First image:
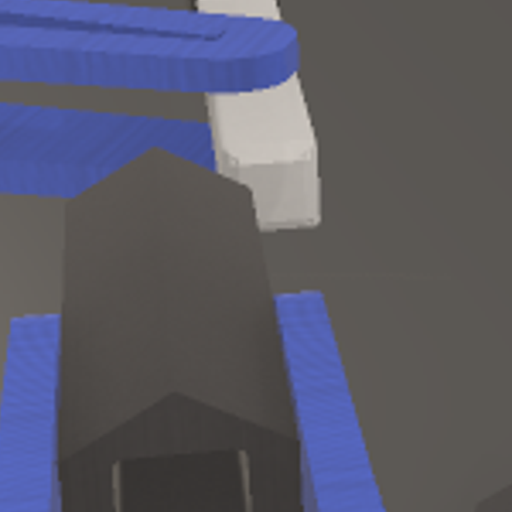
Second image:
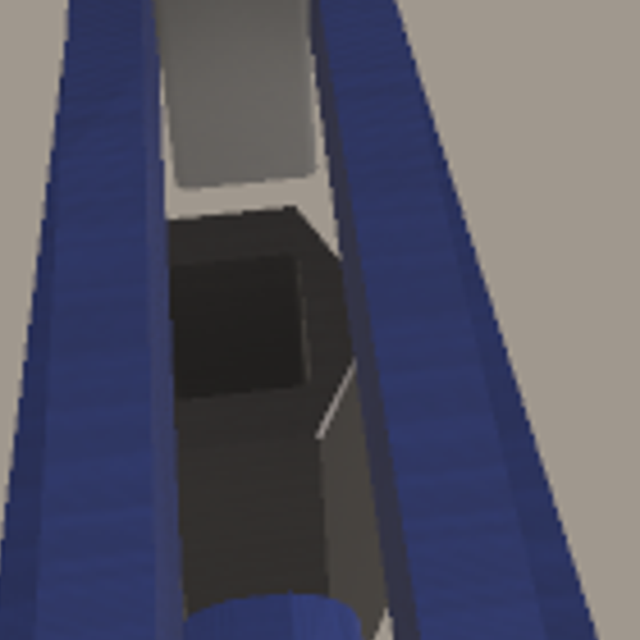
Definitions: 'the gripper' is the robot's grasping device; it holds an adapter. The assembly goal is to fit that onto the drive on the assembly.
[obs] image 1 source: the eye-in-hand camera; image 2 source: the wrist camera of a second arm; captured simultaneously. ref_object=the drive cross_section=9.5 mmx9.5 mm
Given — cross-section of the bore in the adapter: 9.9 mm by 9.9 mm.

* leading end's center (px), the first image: [162, 242]
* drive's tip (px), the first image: [272, 192]
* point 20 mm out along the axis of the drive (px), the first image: [291, 280]
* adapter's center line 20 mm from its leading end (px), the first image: [170, 338]
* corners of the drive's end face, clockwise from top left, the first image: [230, 159], [310, 153], [313, 225], [235, 231]
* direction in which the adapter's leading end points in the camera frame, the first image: [-0.12, -0.37, 0.92]
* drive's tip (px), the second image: [242, 136]
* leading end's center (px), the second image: [231, 325]
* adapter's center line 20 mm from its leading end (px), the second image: [245, 463]
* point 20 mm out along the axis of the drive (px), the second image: [256, 284]
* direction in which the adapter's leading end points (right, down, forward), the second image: [0.00, -0.69, -0.72]
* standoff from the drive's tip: 5 mm
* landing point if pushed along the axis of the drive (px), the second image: [227, 284]
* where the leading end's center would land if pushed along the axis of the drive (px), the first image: [160, 219]
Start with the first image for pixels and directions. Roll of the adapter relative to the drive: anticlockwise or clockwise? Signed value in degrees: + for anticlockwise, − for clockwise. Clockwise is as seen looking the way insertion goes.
0
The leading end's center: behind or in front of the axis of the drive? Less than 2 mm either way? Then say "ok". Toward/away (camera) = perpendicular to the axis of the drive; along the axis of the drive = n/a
ok
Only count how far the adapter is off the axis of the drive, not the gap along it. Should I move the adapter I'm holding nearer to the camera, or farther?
I should move it nearer.
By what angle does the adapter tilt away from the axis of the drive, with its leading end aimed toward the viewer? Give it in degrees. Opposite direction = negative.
0
